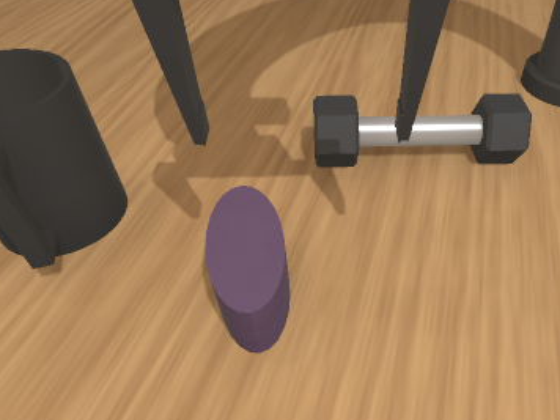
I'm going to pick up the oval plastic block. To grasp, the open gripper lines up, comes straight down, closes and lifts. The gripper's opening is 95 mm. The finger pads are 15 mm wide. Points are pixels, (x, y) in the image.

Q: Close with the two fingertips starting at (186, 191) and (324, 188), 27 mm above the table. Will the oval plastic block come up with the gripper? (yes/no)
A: no
